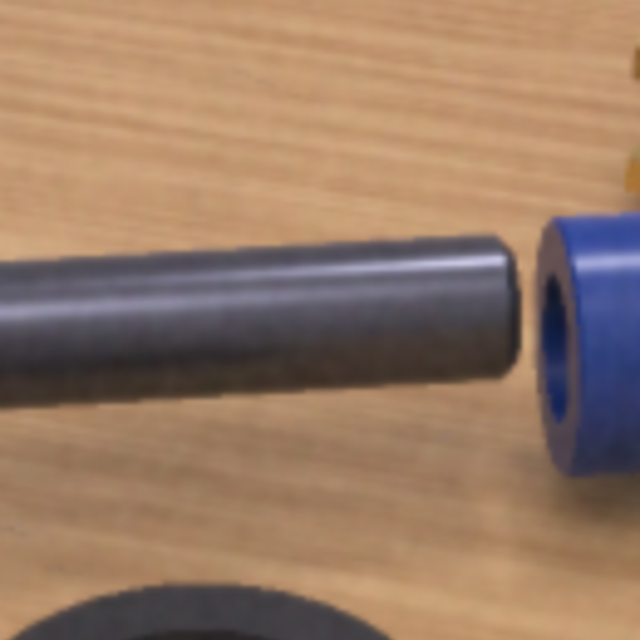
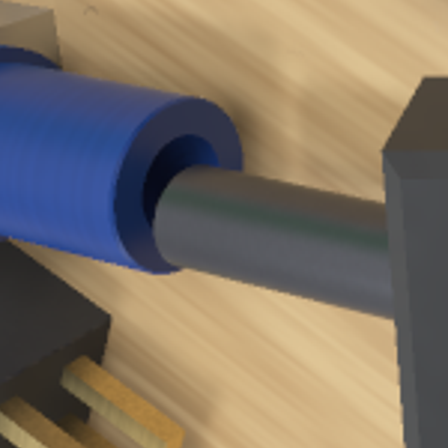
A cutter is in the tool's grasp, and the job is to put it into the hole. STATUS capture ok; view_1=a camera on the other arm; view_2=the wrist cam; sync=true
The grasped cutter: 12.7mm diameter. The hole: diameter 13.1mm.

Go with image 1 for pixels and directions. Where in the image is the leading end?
(511, 306)

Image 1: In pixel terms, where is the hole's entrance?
(555, 348)

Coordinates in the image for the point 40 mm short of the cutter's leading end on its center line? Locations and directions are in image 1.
(51, 332)

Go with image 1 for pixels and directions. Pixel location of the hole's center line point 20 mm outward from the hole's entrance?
(327, 361)

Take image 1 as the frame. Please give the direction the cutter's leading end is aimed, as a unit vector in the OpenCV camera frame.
[0.99, -0.07, 0.11]

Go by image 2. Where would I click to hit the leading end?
(185, 213)

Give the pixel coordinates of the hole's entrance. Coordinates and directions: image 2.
(182, 186)

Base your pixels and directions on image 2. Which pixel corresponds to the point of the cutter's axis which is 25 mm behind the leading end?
(350, 252)

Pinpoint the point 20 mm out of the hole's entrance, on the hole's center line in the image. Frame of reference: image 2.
(309, 214)

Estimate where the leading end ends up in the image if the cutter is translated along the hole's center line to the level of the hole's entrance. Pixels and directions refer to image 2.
(162, 208)

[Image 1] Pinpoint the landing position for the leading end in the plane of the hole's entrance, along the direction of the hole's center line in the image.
(554, 303)

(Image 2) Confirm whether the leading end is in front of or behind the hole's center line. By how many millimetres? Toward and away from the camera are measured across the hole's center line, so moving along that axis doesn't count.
in front, 2.2 mm

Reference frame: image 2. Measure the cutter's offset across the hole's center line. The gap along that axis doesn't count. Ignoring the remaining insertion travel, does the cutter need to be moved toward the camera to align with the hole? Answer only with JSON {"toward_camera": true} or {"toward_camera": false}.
{"toward_camera": false}

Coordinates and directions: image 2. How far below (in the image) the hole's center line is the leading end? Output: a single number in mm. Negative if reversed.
3.2

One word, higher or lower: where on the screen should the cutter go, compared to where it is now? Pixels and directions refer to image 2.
higher

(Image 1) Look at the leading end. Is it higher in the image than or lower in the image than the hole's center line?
higher

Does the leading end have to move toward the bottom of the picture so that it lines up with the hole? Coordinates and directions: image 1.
yes
